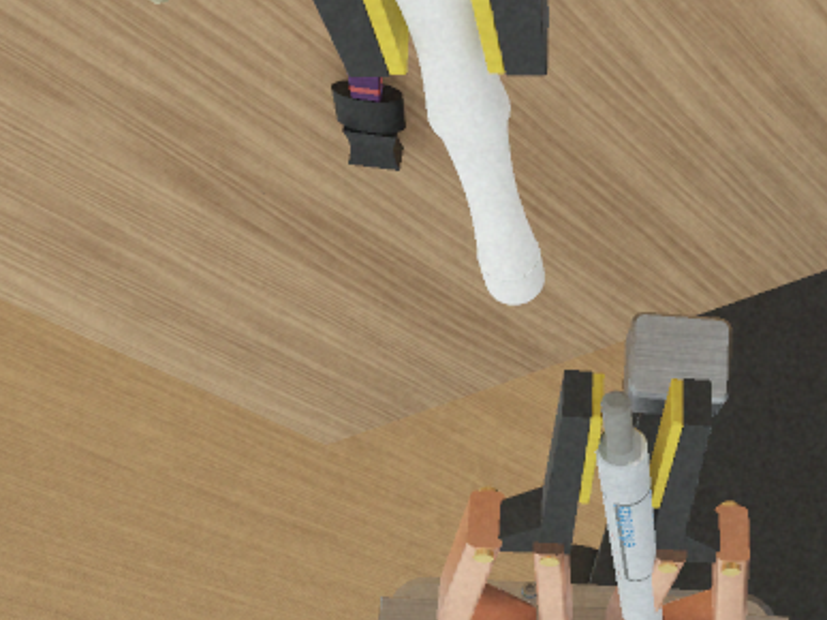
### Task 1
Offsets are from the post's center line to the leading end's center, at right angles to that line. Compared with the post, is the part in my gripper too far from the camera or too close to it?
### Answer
It's too far from the camera.

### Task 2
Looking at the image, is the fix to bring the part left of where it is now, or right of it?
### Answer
The fix is to bring it right.

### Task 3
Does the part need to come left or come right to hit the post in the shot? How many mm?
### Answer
Right, 14 mm

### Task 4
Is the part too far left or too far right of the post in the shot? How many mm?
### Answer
Left, 14 mm

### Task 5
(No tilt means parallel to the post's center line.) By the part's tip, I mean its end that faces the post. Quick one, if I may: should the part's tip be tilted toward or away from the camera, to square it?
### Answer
Toward
